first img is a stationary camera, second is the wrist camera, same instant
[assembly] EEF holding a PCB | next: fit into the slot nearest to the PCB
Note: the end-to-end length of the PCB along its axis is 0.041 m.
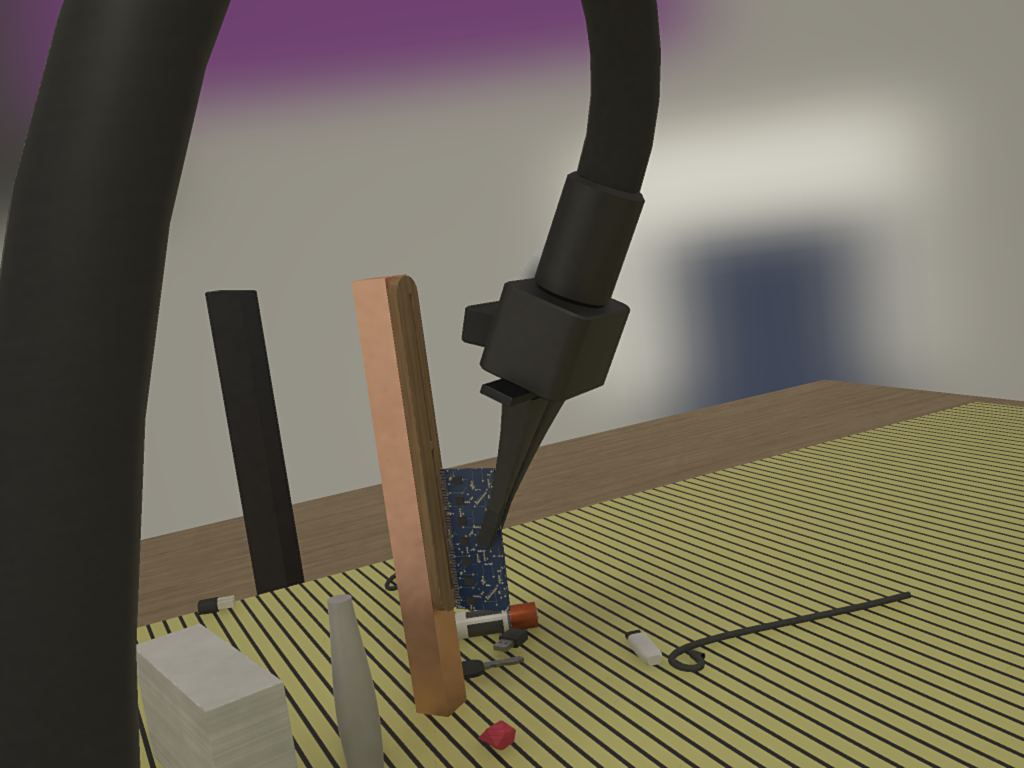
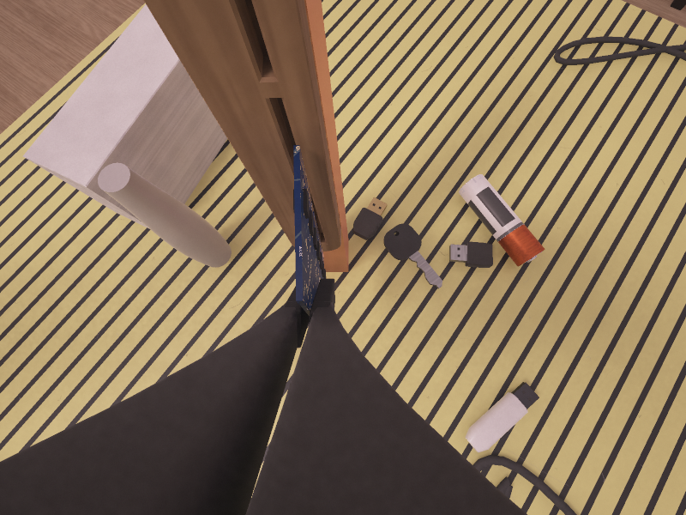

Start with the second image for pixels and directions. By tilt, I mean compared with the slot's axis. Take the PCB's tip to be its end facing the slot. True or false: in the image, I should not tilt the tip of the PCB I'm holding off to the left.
True
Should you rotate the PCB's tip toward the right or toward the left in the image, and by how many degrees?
Toward the right, 3°
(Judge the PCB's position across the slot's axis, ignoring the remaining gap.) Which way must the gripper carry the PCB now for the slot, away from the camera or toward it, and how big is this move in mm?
Toward the camera, 13 mm.
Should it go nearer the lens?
Yes
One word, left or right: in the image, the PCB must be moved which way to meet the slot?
left
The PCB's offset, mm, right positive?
2 mm
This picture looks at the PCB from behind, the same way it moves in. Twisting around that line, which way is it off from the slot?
Clockwise.
